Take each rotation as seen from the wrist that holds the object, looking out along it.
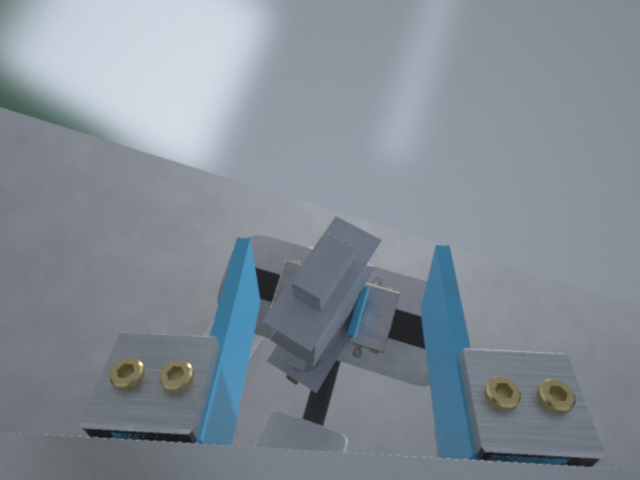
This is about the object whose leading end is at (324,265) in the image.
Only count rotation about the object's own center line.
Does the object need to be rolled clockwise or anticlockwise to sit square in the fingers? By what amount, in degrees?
Clockwise, 14°
